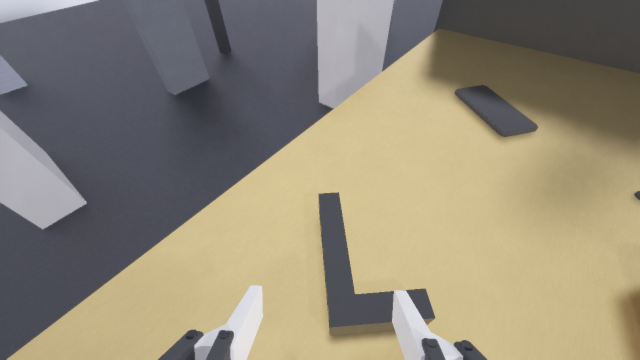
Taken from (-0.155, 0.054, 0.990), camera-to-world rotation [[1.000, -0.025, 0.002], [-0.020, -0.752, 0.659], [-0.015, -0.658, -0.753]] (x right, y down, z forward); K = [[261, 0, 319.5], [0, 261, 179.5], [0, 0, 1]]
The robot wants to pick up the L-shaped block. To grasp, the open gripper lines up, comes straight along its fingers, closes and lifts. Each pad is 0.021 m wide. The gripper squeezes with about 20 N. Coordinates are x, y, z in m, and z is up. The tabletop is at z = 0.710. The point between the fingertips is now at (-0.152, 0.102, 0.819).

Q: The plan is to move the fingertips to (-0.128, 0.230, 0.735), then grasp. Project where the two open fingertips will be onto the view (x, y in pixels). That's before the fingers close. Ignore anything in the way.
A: (309, 208) and (377, 210)

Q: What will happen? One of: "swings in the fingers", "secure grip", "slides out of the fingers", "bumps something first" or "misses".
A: secure grip

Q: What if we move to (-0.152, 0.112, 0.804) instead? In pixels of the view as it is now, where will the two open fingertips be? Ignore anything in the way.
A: (268, 293) and (385, 297)

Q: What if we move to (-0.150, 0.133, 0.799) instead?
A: (274, 266) and (381, 269)

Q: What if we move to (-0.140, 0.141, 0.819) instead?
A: (285, 243) and (398, 246)
